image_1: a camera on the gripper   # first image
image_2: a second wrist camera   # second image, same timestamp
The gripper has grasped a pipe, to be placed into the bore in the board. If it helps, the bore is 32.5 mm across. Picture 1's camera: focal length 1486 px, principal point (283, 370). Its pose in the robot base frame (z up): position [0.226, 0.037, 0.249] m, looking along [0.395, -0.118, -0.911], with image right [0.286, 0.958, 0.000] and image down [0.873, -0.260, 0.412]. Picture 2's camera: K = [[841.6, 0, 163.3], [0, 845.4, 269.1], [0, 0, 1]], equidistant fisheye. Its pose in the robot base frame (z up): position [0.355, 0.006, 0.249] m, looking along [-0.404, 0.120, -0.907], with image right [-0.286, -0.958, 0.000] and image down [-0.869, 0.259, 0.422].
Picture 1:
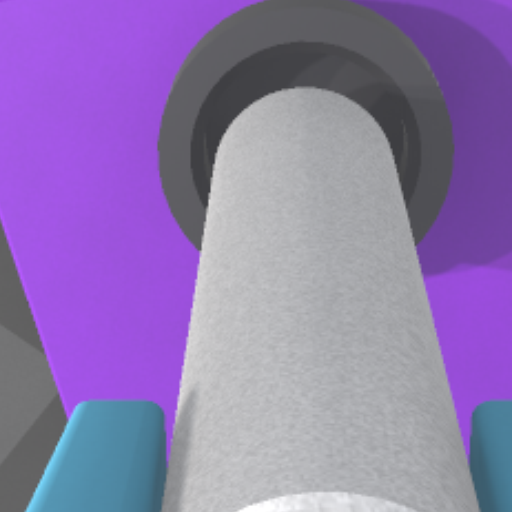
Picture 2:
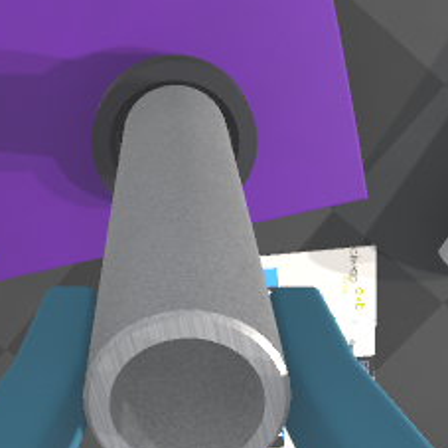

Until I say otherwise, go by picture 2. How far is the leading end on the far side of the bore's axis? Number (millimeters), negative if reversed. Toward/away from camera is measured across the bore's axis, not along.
-2.8
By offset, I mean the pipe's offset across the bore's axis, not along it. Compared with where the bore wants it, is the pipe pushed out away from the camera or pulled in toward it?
Pulled in
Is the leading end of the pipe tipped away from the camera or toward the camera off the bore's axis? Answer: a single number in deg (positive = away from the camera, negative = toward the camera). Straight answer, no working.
0
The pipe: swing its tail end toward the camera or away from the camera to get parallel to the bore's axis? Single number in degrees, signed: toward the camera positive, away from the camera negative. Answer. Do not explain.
0
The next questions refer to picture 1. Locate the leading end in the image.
(304, 177)
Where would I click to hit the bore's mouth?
(305, 157)
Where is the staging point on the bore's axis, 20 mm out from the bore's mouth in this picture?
(307, 195)
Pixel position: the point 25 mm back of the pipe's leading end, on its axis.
(306, 228)
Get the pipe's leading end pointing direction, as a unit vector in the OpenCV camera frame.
[0.00, -0.41, 0.91]
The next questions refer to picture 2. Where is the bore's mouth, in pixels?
(174, 143)
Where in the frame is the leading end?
(175, 135)
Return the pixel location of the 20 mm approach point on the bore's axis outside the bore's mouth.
(175, 165)
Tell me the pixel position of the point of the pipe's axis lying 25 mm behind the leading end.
(176, 163)
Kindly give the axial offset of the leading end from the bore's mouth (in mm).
1.5 mm
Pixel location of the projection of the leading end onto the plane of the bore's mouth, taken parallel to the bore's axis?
(175, 134)
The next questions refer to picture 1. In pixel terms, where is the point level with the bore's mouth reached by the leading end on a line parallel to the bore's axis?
(304, 174)
